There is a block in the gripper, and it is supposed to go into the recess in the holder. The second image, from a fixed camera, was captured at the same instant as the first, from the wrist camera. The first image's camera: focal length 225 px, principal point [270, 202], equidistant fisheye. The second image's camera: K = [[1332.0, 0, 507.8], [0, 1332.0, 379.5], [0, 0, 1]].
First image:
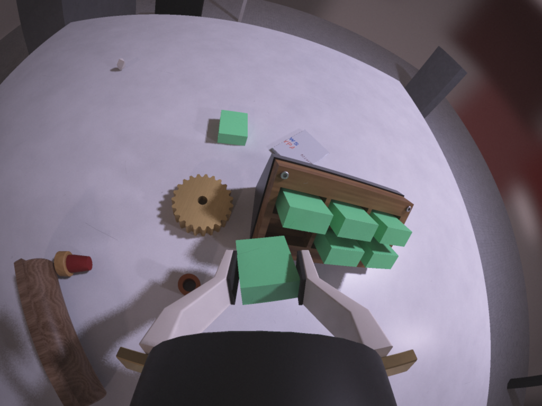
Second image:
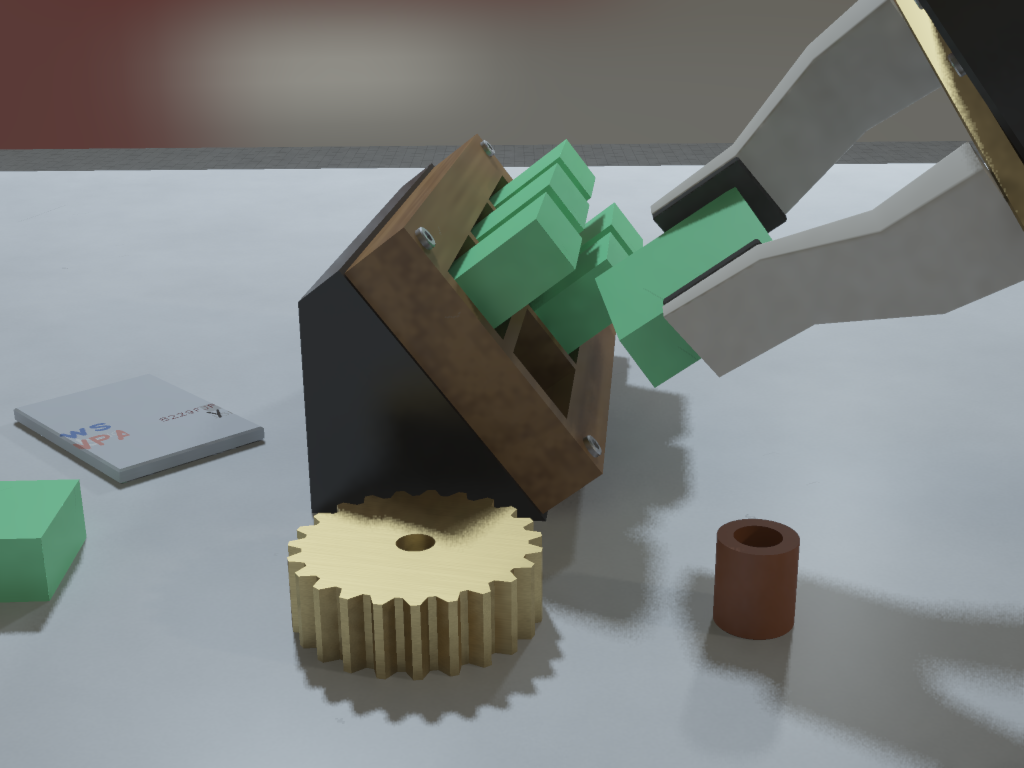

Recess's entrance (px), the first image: [289, 233]
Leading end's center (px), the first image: [260, 247]
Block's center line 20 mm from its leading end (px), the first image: [265, 268]
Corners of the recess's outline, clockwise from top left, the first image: [270, 217], [315, 226], [306, 247], [263, 240]
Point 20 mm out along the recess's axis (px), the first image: [295, 248]
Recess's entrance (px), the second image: [546, 361]
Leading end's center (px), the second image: [623, 331]
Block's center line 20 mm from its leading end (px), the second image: [698, 283]
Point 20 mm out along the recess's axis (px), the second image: [609, 316]
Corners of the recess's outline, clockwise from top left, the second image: [527, 308], [575, 369], [566, 419], [513, 352]
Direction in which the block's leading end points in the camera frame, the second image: [-0.82, 0.53, 0.20]
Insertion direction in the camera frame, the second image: [-0.78, 0.56, 0.28]
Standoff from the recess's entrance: 25.8 mm
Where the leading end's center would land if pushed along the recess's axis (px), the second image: [534, 394]
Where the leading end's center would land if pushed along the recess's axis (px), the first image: [257, 226]

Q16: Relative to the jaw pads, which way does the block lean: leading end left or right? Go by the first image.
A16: Left

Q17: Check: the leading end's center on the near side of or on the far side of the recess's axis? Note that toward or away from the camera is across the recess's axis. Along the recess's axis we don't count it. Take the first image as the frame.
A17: Near side

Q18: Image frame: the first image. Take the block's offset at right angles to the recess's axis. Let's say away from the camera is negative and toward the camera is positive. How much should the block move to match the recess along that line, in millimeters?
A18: -13.3 mm

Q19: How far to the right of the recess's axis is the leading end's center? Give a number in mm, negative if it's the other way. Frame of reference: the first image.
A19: -22.5

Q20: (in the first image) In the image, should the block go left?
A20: No

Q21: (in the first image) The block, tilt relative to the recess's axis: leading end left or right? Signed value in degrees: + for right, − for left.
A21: -2

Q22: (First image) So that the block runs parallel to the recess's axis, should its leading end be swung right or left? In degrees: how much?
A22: 2° right

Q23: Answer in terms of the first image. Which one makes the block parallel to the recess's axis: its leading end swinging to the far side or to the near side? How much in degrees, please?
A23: 5° to the far side

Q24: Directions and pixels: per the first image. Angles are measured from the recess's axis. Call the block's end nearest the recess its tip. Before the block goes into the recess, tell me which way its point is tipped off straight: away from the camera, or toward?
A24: Toward

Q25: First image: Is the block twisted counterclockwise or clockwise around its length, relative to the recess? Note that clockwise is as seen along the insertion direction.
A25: Counterclockwise
